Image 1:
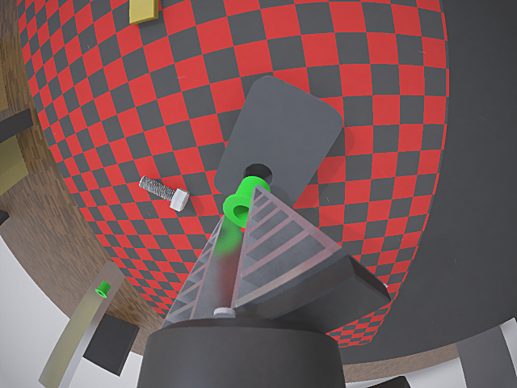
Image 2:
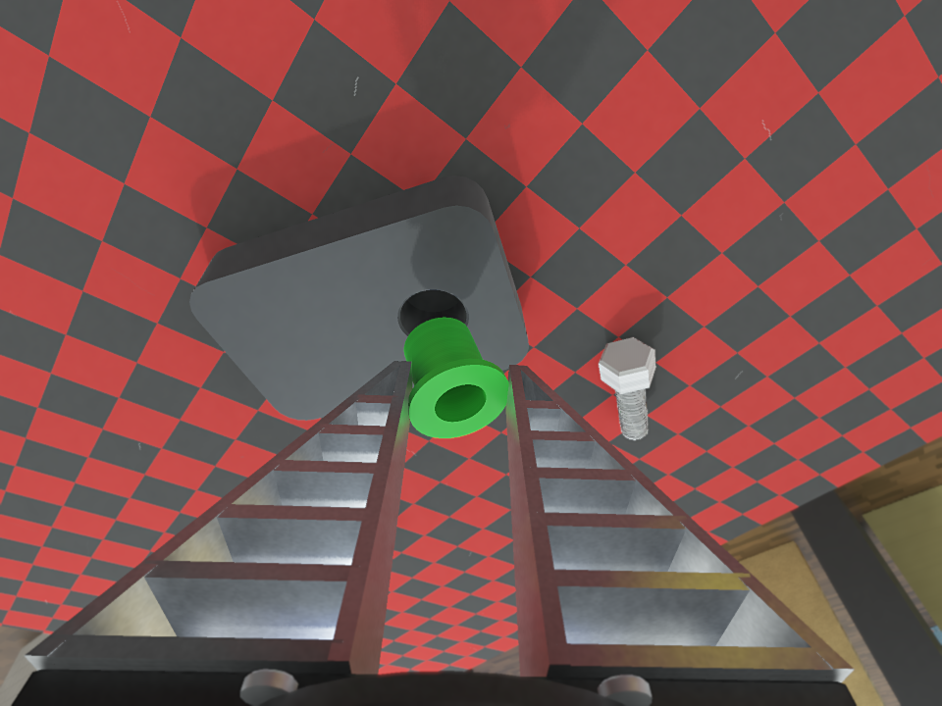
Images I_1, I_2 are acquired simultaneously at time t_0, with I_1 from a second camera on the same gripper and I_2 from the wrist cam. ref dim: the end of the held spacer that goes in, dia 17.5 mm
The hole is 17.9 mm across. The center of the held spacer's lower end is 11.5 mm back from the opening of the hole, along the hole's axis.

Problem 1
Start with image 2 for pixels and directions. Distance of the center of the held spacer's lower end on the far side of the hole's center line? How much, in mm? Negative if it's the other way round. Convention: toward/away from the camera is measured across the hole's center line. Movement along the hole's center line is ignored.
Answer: -1
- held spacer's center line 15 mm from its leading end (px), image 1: (247, 206)
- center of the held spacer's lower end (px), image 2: (438, 344)
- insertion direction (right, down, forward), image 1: [0.13, -0.53, 0.84]
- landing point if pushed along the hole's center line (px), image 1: (257, 178)
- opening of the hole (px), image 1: (258, 177)
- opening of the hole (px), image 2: (433, 318)
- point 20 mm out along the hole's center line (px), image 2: (433, 369)
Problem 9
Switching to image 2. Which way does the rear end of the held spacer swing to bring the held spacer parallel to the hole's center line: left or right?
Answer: left
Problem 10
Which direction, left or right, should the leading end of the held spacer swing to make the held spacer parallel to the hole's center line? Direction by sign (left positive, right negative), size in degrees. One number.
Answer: -14
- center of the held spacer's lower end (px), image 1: (255, 188)
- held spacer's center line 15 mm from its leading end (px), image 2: (454, 386)
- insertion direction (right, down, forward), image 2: [-0.06, -0.67, 0.74]
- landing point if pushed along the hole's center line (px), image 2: (437, 316)
